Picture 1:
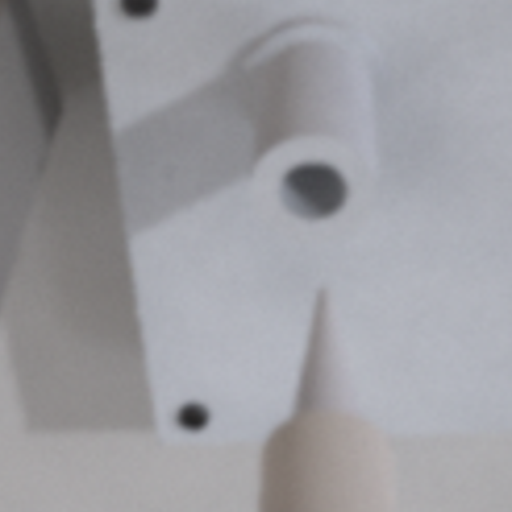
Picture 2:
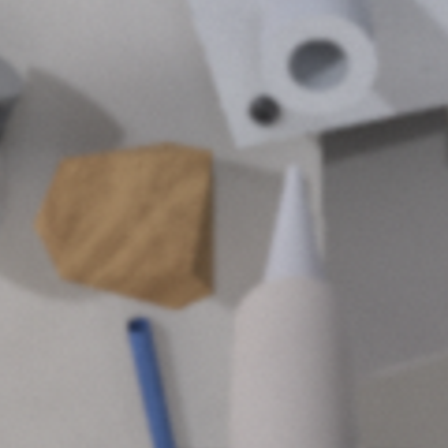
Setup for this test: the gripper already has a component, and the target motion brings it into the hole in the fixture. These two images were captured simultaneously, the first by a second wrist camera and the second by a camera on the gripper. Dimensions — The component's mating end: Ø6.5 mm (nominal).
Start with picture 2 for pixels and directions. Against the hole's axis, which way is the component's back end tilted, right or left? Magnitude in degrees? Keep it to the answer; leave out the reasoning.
0.0 deg
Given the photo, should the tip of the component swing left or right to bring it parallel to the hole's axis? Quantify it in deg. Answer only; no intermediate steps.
0.0 deg
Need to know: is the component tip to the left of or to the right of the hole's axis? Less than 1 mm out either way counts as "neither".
Left
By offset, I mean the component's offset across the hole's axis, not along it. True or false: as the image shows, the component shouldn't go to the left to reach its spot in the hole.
True
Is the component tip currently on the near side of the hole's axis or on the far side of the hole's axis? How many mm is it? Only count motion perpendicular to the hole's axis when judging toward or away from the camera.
Near side, 0.7 mm
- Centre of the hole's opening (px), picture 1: (313, 191)
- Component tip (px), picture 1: (325, 292)
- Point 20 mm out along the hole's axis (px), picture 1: (312, 305)
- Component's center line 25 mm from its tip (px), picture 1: (326, 483)
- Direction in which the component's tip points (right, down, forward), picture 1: [0.00, -0.54, 0.84]
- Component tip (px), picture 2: (294, 170)
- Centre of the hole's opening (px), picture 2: (318, 65)
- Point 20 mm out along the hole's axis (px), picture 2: (321, 167)
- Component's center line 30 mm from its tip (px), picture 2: (294, 384)
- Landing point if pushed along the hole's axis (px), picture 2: (294, 60)
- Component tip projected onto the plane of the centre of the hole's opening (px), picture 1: (325, 170)
